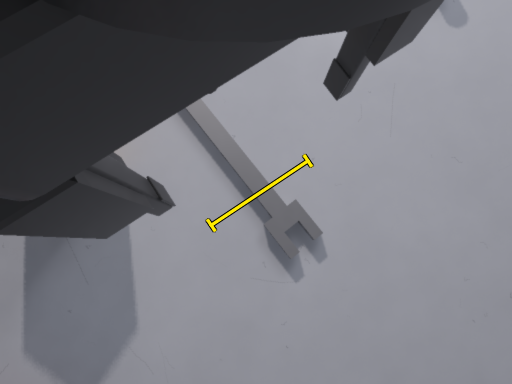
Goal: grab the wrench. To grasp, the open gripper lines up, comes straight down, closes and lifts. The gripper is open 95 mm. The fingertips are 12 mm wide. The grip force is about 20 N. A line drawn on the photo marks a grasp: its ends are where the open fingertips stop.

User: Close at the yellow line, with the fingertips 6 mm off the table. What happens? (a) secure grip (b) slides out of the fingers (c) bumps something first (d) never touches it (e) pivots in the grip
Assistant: a
